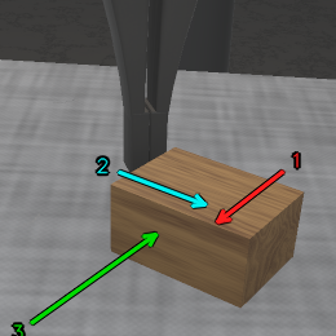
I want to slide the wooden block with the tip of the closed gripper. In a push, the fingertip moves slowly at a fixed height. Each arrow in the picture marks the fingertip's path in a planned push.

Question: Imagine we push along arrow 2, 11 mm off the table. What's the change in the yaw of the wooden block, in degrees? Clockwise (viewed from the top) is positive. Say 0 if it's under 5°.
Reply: 27
